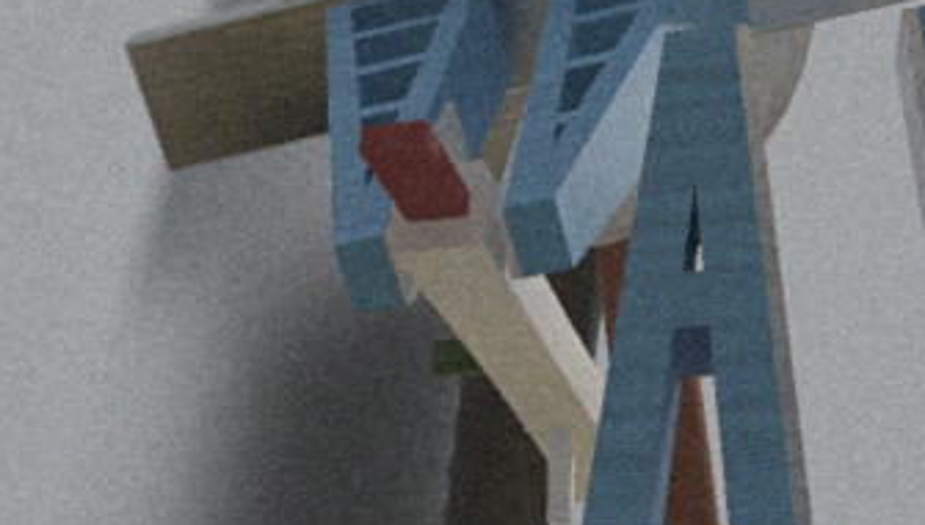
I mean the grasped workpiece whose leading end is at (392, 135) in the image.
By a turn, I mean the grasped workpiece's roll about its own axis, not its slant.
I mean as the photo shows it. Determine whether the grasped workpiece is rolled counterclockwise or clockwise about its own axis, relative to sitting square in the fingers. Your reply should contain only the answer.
clockwise
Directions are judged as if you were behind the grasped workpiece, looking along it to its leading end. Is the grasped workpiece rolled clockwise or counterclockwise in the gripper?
counterclockwise
